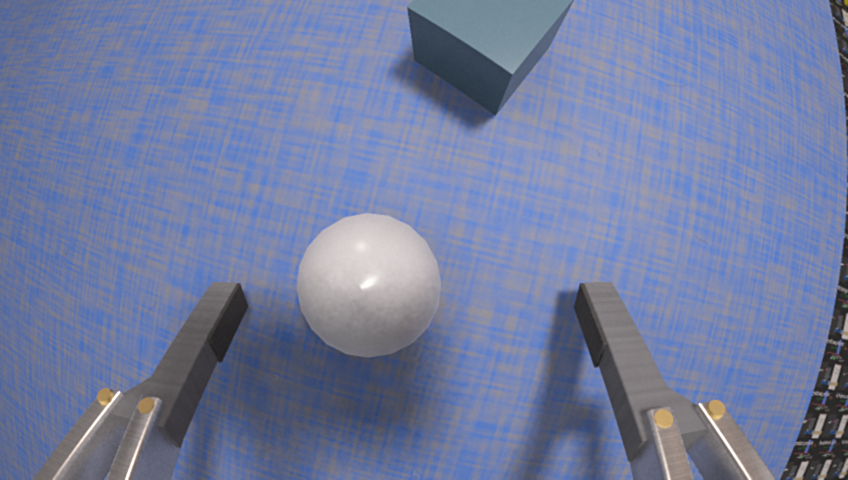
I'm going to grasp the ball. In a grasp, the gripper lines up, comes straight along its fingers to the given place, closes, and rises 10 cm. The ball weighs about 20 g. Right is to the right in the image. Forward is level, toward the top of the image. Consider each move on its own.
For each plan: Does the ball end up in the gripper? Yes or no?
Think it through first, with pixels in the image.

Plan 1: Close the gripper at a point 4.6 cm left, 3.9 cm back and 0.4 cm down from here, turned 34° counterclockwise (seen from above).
Open fingertips: (180, 459) and (397, 328)
Their height above the table: 0.8 cm
Way in: a finger hits the ball at (411, 342).
Answer: No

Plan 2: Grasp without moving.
Open fingertips: (244, 294) and (576, 295)
Their height above the table: 1.2 cm
Way in: clear.
The fingers overlap it by 2.4 cm from their tips.
Width at the pads: 3.8 cm
Once gripped, the pads press on it about 10° from head-on.
Weight: about 20 g
Center of mass: (369, 285)
The pads can hold that.
Answer: Yes

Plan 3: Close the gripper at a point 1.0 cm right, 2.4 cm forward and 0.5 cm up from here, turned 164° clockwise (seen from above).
Open fingertips: (271, 265) and (601, 165)
Their height above the table: 1.6 cm
Way in: clear.
The fingers overlap it by 1.3 cm from their tips.
They only catch its edge, so the first finger pushes it aside.
Answer: No

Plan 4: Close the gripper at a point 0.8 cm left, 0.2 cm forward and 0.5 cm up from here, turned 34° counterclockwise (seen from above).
Open fingertips: (244, 380) and (525, 193)
Their height above the table: 1.6 cm
Way in: clear.
The fingers overlap it by 2.1 cm from their tips.
Width at the pads: 3.9 cm
Once gripped, the pads press on it head-on.
Weight: about 20 g
Center of mass: (369, 285)
The pads can hold that.
Answer: Yes

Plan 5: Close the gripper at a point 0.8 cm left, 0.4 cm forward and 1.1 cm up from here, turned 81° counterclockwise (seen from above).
Open fingertips: (352, 456) and (403, 103)
Their height above the table: 2.2 cm
Way in: clear.
The fingers overlap it by 1.7 cm from their tips.
Width at the pads: 3.8 cm
Once gripped, the pads press on it about 15° from head-on.
Weight: about 20 g
Center of mass: (369, 285)
The pads can hold that.
Answer: Yes

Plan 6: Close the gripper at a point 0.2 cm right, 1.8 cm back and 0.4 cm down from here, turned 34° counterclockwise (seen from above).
Open fingertips: (287, 428) and (552, 260)
Their height above the table: 0.7 cm
Way in: clear.
Between the pads: nothing. They close 0.3 cm to the side of it.
Answer: No
